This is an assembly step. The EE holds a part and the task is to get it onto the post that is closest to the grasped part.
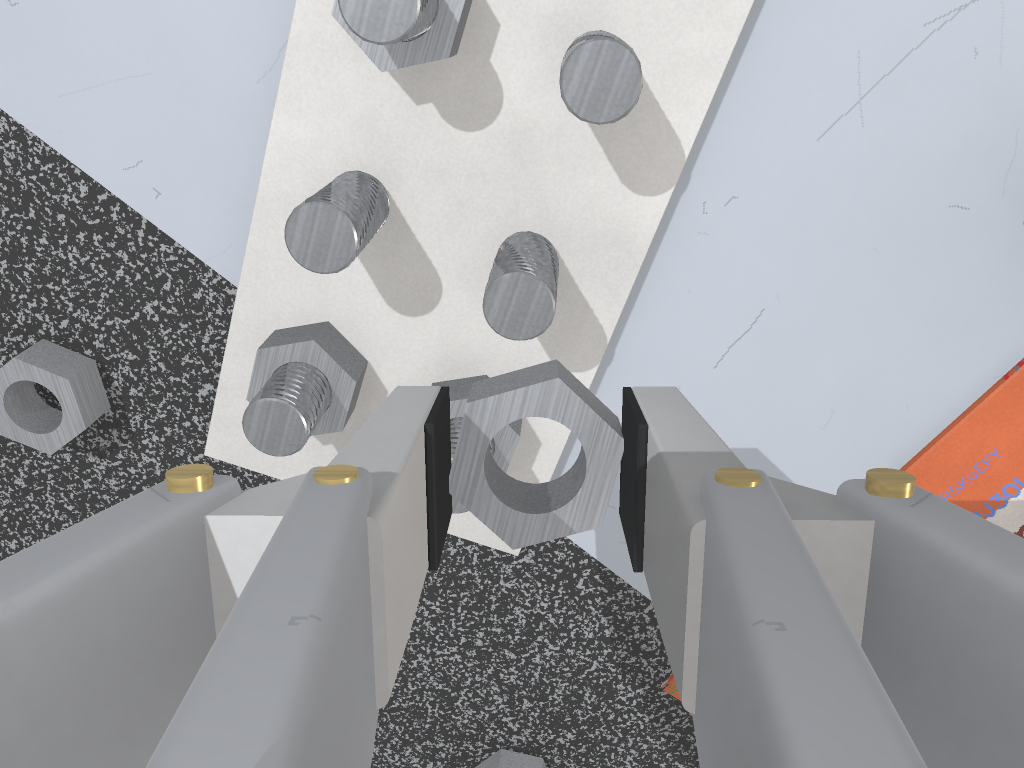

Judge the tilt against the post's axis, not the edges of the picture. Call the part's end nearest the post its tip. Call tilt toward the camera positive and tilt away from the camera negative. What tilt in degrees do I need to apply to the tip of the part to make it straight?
+11°

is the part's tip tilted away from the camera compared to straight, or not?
yes

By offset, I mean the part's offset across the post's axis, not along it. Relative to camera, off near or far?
Far

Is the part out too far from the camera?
Yes

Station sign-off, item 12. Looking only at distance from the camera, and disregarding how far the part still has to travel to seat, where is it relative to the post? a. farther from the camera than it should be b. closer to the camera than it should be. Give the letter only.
a

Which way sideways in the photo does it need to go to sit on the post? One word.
left
